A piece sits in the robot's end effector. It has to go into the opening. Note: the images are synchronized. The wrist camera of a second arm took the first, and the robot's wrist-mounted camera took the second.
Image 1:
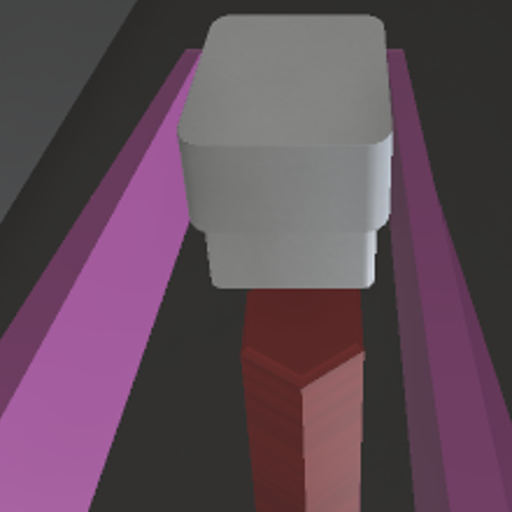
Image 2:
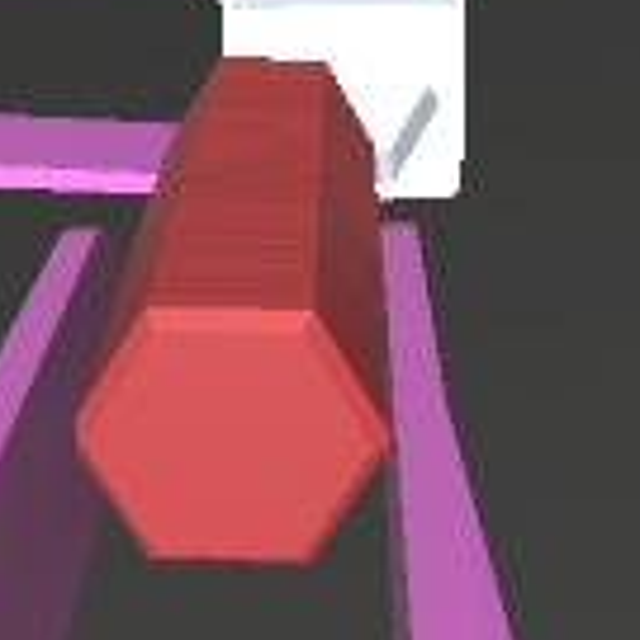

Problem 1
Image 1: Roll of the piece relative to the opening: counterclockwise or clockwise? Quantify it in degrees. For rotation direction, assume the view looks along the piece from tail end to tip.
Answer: Clockwise, 2°
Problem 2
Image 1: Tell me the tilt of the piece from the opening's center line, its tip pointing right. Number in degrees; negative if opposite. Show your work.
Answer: Tip at [303, 315]
30 mm back along its center line: [307, 445]
If it were straight, that would be at [308, 444]
The difference has a component of 1.7 px left
At about 6.6 px/mm, that's 1.7 / 6.6 = 0.3 mm
Its tail end leans asin(0.3 / 30) = 1° that way, so its tip points right
Answer: 1
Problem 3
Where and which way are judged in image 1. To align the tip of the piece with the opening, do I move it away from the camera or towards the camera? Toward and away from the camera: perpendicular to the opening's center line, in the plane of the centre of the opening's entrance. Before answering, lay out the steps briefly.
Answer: Image 1: tip at [303, 315], opening at [298, 216]
Image 2: tip at [273, 138], opening at [345, 106]
Let g be the gap along the axis, d the offset away from image 1's camera, and s the offset to the right in image 1
s ≈ 0.0 mm
In image 1 it looks 12.3 mm out along the axis: 0.68 g - 0.74 d = 12.3
In image 2 it looks -6.5 mm across the axis (right is positive): 1.0 d + 0.09 s = -6.5
Solving: g = 11.0 mm, d = -6.5 mm
Answer: Away
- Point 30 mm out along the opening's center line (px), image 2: [346, 226]
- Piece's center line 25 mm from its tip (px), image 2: [256, 255]
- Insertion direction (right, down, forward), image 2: [0.00, -0.24, 0.97]
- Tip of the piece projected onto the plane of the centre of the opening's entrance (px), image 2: [278, 101]
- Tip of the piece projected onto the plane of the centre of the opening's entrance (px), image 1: [300, 257]
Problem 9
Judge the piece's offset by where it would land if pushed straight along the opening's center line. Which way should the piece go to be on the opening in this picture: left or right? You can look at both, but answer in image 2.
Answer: right
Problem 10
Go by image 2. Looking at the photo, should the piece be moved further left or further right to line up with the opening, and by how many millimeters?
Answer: Further right, 6.5 mm
